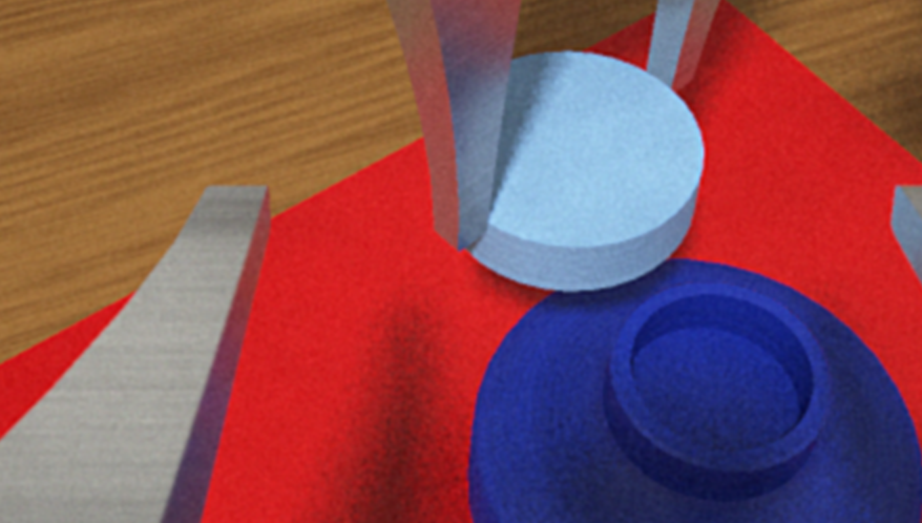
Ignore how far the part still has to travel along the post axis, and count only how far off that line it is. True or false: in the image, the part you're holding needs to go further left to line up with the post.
False

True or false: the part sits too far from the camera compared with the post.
True

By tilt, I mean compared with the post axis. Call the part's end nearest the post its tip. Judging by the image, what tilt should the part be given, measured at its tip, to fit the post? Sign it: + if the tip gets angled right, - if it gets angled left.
-3°

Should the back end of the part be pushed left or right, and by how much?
Right, 3°
